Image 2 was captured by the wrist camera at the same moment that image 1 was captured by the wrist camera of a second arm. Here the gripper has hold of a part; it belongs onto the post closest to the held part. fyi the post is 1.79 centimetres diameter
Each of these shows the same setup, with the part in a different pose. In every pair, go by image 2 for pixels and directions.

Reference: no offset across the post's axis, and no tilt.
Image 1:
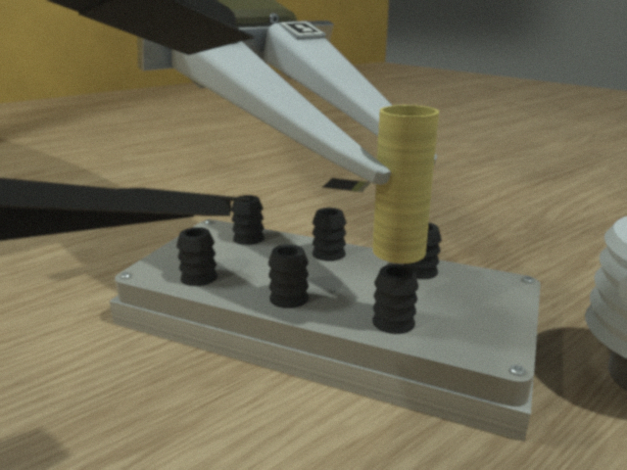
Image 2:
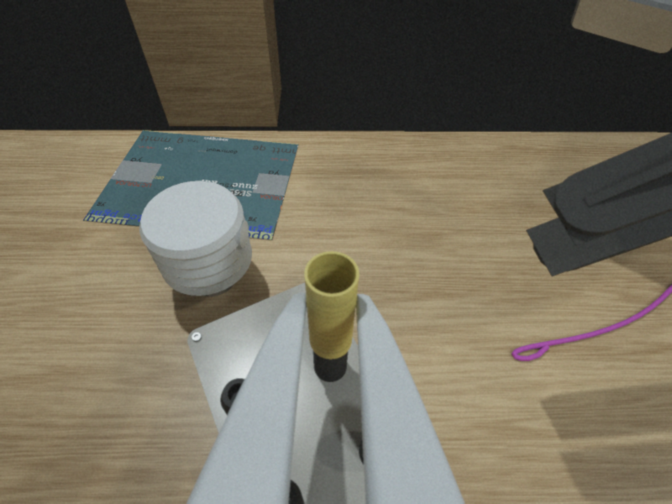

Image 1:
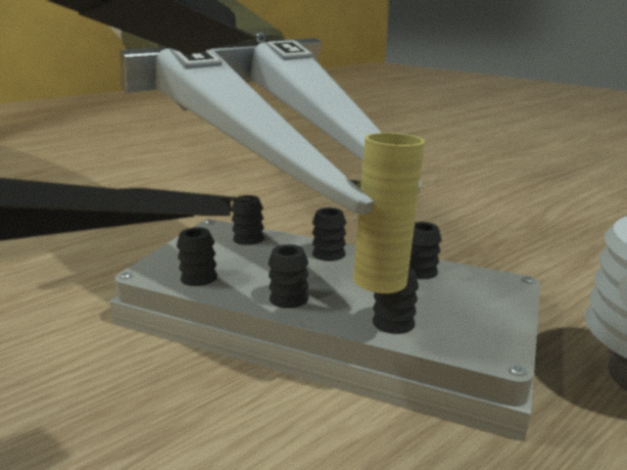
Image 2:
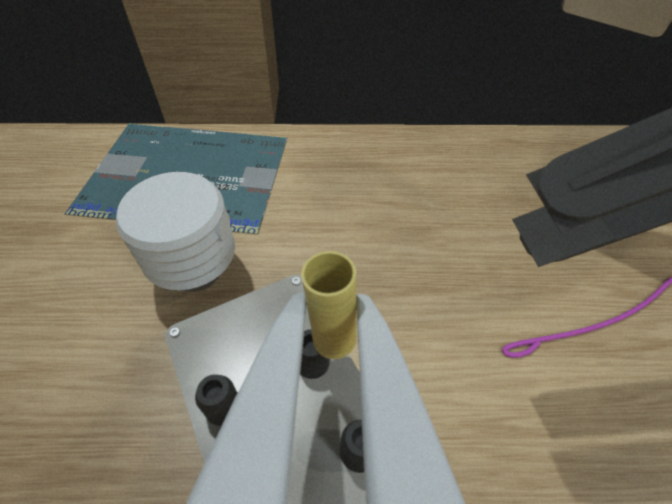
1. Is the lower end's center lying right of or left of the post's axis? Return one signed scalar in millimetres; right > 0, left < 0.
11.3

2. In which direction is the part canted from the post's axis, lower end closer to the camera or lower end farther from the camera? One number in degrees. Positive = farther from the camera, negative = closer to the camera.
0

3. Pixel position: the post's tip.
[311, 342]

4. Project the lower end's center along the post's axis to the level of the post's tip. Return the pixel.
[334, 339]

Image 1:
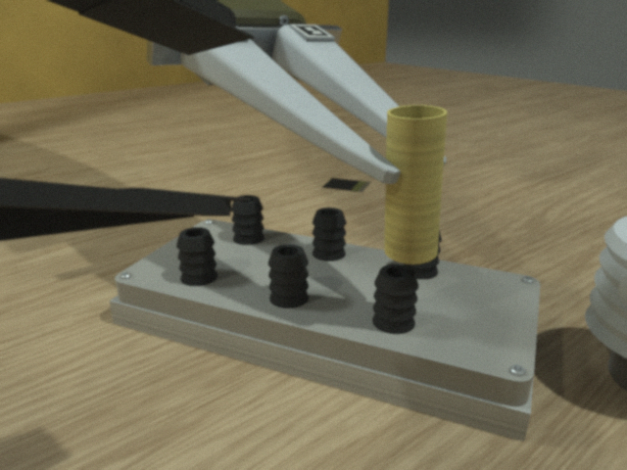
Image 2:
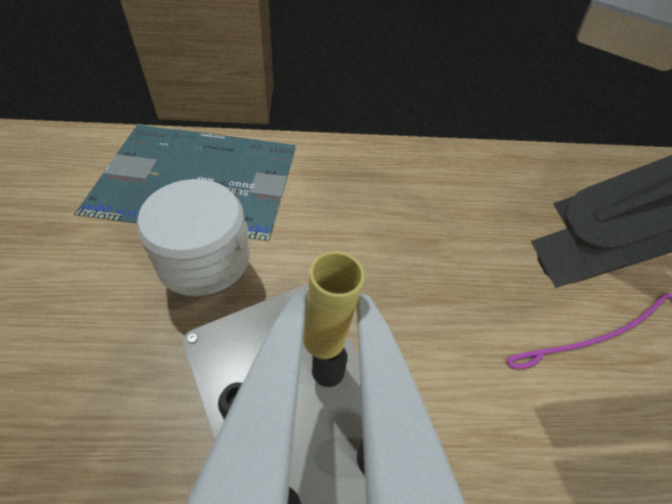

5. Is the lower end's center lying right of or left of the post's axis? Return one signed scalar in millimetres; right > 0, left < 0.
-4.0

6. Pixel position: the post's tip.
[330, 352]

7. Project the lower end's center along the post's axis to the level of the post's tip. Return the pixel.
[323, 346]

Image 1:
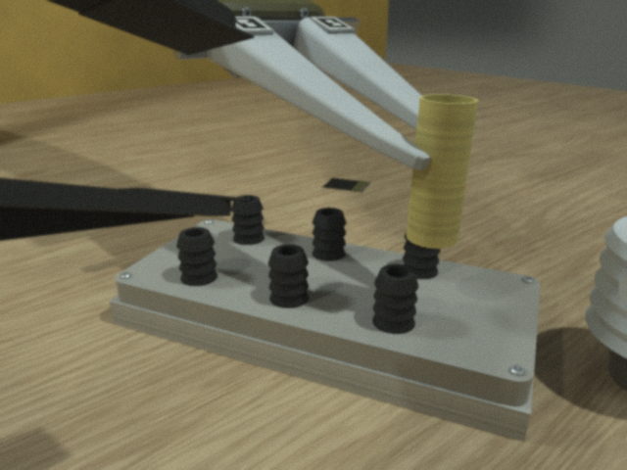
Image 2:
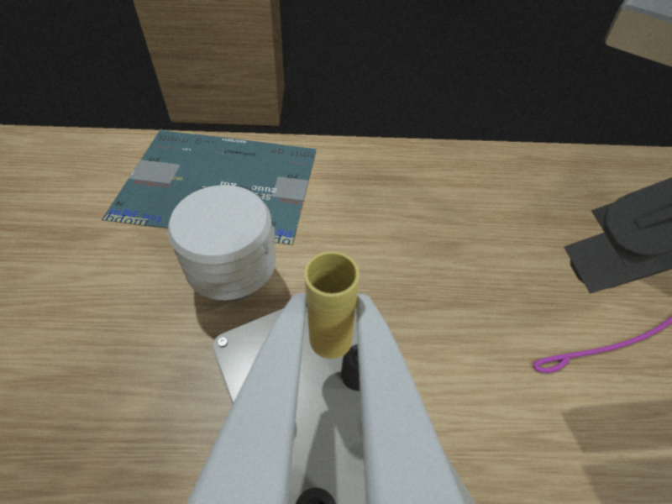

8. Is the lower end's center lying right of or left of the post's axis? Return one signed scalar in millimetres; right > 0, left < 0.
-15.8

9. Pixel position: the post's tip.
[361, 356]

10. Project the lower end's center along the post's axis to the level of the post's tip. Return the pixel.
[329, 349]

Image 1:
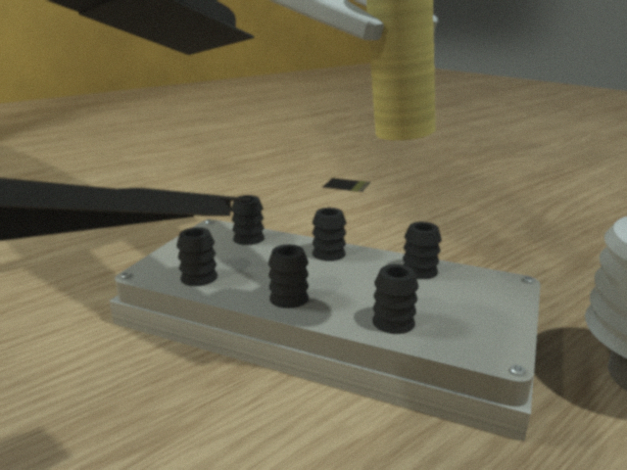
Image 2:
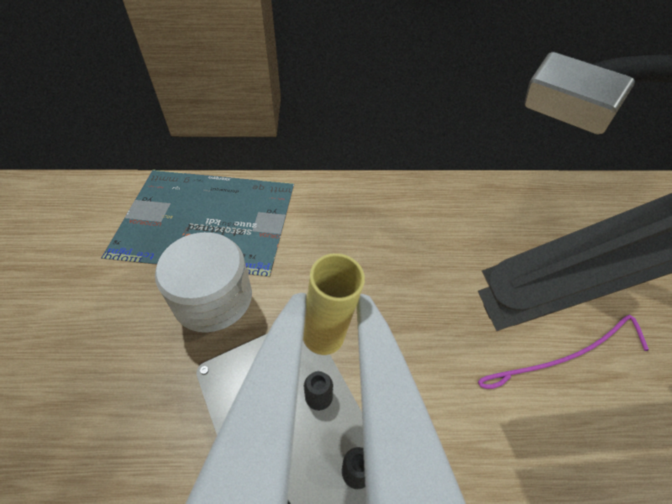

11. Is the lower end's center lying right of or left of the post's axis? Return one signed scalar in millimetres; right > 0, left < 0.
3.4

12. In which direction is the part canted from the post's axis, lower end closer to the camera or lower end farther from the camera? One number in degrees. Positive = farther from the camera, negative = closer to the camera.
4

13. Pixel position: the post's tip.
[318, 382]

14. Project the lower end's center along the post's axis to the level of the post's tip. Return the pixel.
[324, 379]

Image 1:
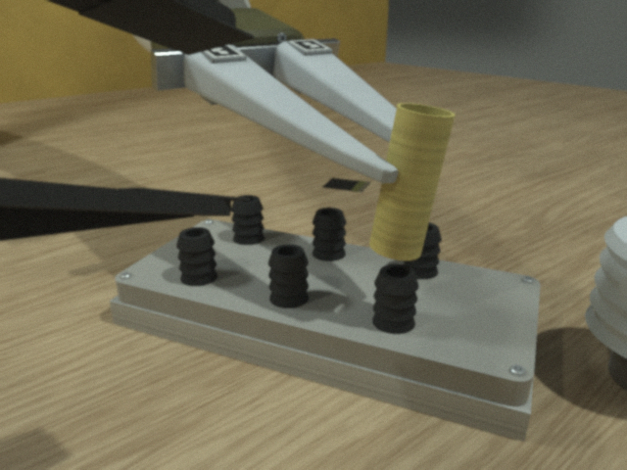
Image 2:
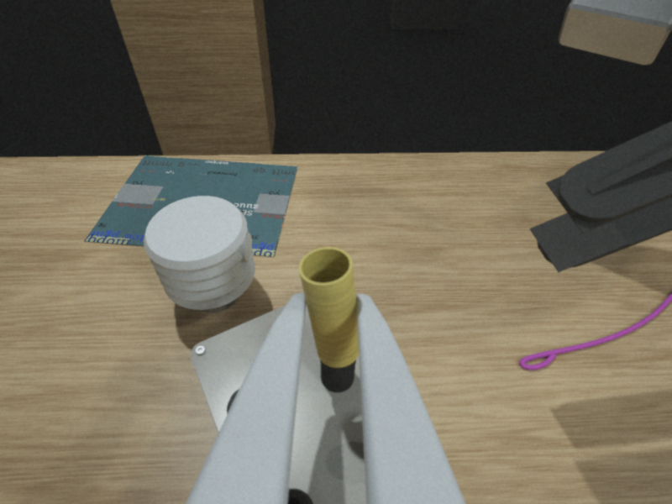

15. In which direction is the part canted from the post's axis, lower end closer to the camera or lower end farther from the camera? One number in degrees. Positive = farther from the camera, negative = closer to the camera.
-4

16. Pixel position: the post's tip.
[338, 354]

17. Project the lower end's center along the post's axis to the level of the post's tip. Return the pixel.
[338, 358]
